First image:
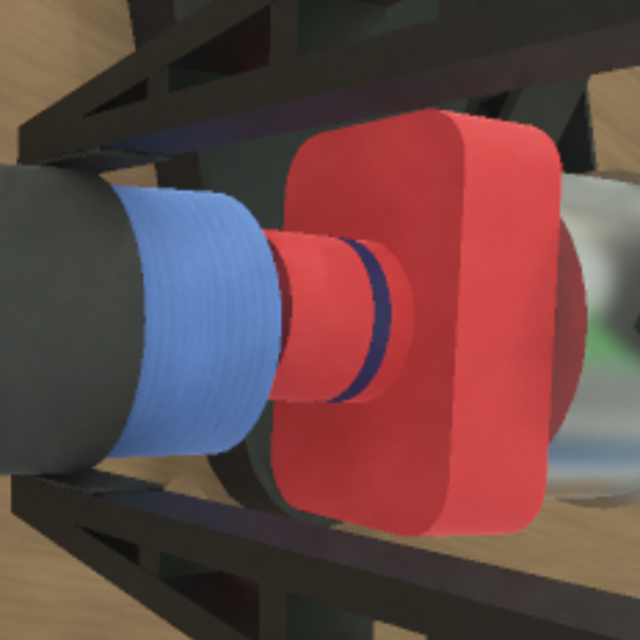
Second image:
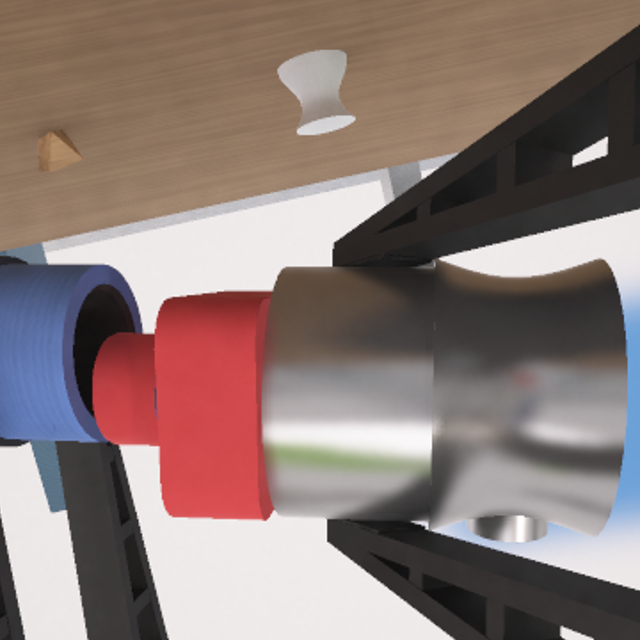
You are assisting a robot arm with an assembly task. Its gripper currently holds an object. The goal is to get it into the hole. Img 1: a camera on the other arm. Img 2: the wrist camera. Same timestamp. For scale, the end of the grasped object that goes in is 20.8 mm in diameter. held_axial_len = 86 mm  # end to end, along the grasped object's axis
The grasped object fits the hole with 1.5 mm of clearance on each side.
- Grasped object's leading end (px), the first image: x=244, y=313
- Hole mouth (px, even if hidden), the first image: x=204, y=323
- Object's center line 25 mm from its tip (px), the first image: x=405, y=325
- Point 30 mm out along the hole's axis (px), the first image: x=392, y=326
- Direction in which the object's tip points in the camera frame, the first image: [-0.91, -0.06, -0.42]
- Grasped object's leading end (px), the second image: x=115, y=388
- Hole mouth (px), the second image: x=108, y=353
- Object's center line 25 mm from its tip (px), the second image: x=248, y=391
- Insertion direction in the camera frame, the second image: [-0.99, -0.02, 0.13]
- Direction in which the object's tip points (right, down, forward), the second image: [-1.00, -0.02, 0.09]
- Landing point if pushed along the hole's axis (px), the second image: x=107, y=388
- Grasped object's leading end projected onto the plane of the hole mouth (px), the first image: x=232, y=313
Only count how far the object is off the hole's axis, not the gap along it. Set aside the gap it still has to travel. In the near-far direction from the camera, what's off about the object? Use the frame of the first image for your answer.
It's too near the camera.
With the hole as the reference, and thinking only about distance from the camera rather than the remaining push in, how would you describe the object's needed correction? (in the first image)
Further from the camera
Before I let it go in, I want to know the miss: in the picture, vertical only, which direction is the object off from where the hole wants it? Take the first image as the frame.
Up
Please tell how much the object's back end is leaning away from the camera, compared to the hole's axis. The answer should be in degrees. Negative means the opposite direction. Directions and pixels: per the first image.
0
